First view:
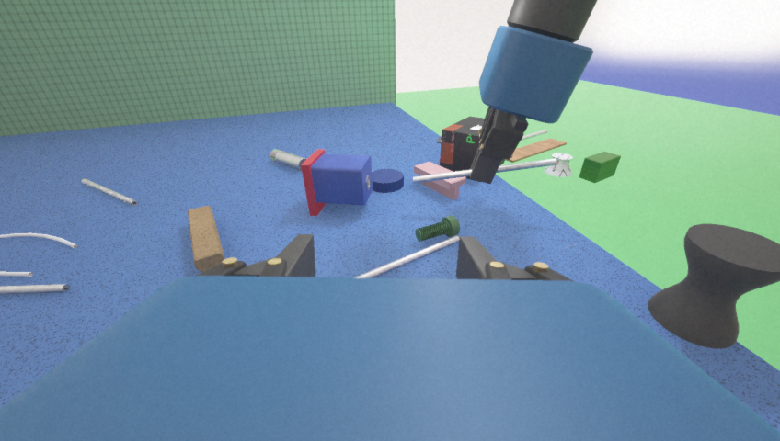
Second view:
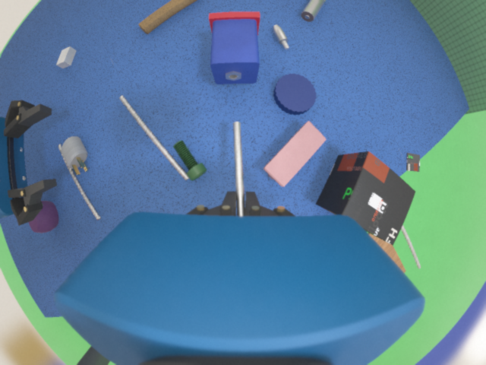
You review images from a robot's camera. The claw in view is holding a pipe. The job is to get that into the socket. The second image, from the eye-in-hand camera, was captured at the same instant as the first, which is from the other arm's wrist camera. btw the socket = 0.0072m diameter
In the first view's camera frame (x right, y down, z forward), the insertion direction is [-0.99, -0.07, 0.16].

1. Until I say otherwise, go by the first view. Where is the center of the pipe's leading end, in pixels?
(413, 180)
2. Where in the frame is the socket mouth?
(368, 182)
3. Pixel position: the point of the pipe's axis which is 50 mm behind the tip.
(464, 173)
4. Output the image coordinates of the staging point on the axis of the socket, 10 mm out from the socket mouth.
(378, 183)
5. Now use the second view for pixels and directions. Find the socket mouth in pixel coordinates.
(233, 76)
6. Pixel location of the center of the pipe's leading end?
(236, 123)
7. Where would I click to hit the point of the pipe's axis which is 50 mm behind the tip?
(239, 185)
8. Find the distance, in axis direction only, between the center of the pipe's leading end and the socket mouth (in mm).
45.0 mm
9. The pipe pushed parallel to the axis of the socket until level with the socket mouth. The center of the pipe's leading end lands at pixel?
(236, 74)
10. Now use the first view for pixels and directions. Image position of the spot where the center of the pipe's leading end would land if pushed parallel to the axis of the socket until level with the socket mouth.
(369, 178)
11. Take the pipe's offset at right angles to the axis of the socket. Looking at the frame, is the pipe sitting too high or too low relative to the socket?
Too high
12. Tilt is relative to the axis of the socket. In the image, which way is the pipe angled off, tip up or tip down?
Tip down
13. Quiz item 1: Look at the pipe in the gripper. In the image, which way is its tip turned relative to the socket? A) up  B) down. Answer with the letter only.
B
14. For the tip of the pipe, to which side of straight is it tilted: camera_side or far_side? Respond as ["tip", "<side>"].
["tip", "far_side"]
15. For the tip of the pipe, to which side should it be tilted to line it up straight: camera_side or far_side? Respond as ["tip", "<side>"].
["tip", "camera_side"]
